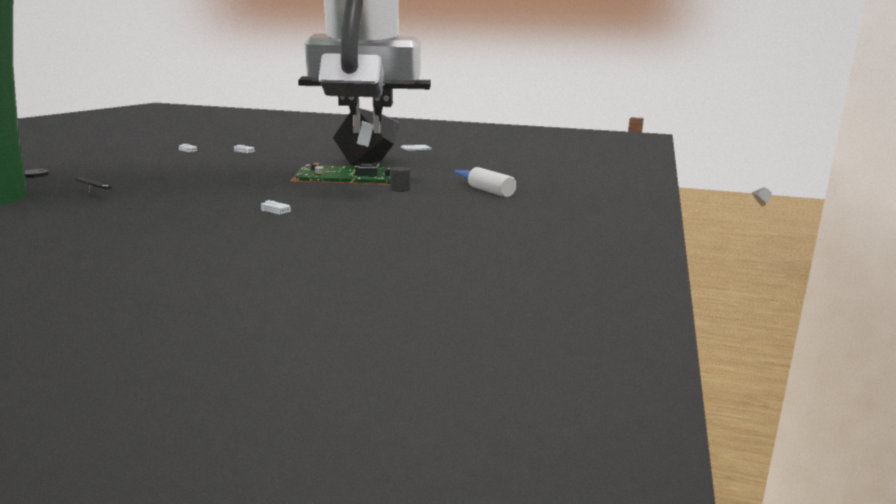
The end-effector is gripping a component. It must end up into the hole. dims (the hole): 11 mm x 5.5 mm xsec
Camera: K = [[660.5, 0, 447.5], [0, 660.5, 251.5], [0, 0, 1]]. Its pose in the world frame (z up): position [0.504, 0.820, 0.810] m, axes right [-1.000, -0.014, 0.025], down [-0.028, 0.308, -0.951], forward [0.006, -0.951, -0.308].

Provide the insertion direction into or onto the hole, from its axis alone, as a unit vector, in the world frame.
[0.00, -0.08, -1.00]

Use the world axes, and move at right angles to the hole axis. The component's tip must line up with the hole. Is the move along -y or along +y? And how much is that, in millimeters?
Hard to tell from this view: probably between 3.0 mm -y and 11.0 mm +y. I'd look again from closer, or from another side.

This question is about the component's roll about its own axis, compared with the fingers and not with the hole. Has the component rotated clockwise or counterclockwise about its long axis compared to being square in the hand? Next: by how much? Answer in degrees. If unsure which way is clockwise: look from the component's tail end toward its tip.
Hard to tell from this view: somewhere between 3 degrees counterclockwise and 44 degrees counterclockwise. I'd look again from closer, or from another side.

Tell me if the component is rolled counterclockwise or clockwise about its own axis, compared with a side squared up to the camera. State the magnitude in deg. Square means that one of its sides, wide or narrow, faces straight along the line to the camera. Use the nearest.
Hard to tell from this view: somewhere between 15 degrees clockwise and 27 degrees counterclockwise. I'd look again from closer, or from another side.

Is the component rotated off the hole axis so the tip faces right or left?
left

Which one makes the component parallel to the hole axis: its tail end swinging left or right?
left

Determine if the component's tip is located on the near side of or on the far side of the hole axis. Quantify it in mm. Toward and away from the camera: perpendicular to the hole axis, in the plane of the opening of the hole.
Unclear from this view: probably between 5.0 mm to the near side and 10.0 mm to the far side. I'd look again from closer, or from another side.

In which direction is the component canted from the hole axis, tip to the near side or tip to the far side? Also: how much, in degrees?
4 degrees to the near side

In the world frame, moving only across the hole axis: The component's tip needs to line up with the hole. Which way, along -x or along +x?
-x

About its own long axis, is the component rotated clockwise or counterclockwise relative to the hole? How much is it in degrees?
Can't tell exactly from this view: probably between 24 degrees clockwise and 18 degrees counterclockwise. I'd look again from closer, or from another side.

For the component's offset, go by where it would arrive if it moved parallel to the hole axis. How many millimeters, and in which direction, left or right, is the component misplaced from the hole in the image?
3.6 mm, left
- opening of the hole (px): (367, 164)
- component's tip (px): (362, 144)
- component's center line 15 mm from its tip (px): (366, 129)
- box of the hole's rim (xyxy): [360, 163, 373, 165]
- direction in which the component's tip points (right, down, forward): [-0.29, 0.92, 0.28]
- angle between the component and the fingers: 19 degrees

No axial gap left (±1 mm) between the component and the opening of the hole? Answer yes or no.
no
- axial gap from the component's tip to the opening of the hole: 19.5 mm
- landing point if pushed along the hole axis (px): (363, 165)
